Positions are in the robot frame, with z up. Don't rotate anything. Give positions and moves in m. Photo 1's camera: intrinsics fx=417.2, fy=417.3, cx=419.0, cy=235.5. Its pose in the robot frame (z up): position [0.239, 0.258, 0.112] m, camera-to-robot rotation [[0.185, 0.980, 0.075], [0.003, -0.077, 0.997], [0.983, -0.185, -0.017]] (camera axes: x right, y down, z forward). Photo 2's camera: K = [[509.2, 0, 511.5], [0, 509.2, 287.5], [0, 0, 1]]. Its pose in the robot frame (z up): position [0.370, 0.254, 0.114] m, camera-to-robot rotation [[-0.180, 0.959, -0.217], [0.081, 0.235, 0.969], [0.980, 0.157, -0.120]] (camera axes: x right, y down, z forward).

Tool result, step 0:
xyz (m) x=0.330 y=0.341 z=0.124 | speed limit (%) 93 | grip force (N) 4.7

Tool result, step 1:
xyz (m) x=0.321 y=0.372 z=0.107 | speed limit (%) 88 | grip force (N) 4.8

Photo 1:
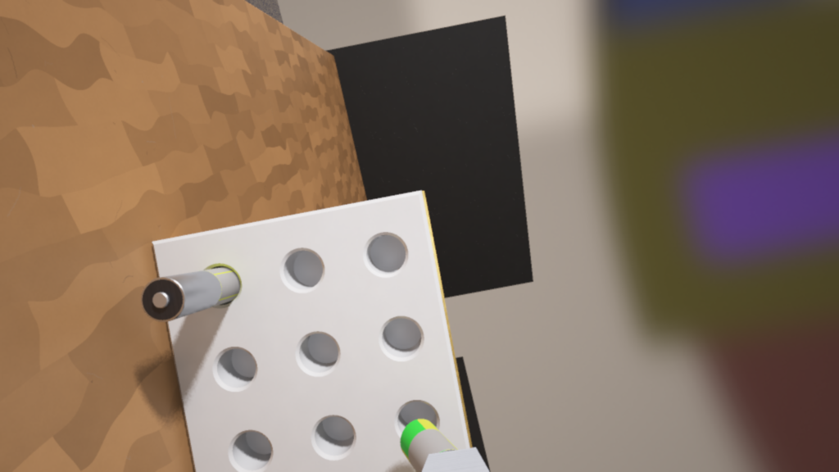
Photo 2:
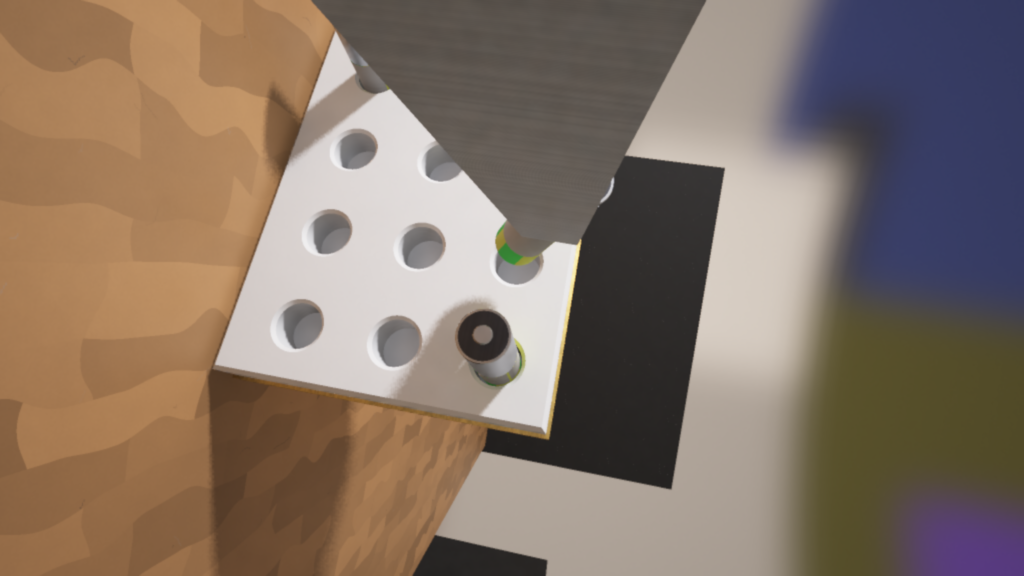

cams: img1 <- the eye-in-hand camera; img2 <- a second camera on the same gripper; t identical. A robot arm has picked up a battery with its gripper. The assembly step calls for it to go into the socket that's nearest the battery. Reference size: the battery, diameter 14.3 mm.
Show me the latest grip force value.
4.8 N
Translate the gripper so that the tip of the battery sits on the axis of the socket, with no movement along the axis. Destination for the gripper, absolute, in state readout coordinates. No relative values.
x=0.321 y=0.372 z=0.106
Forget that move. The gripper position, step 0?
x=0.330 y=0.341 z=0.124
